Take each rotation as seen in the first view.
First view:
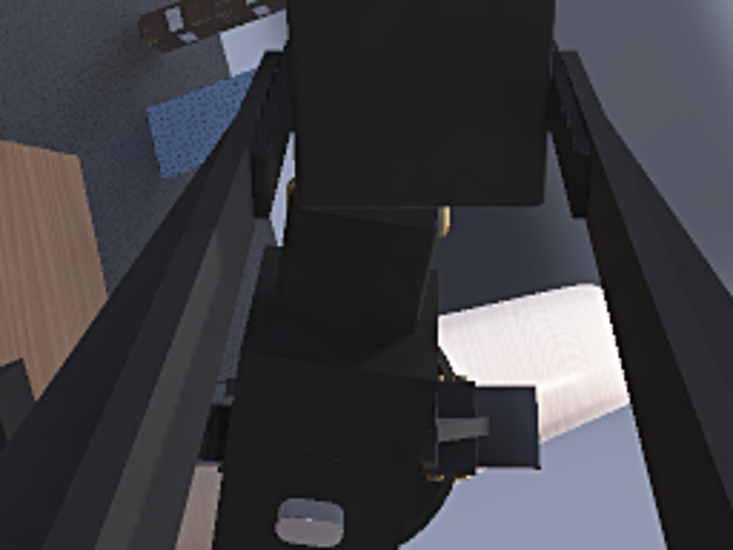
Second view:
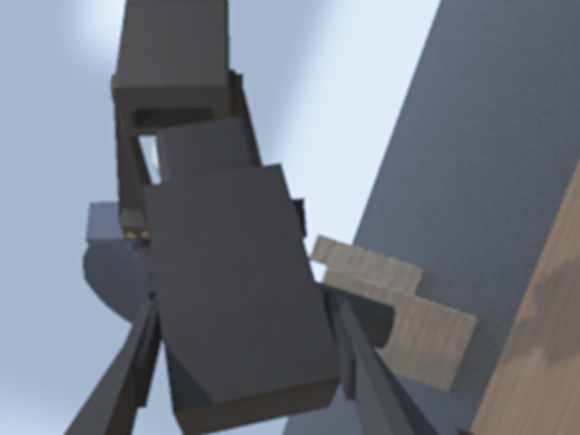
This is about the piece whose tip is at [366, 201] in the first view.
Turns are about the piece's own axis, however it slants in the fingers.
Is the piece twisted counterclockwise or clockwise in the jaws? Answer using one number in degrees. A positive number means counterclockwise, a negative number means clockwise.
0.0
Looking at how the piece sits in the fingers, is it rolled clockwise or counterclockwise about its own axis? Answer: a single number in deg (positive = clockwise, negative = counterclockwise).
0.0
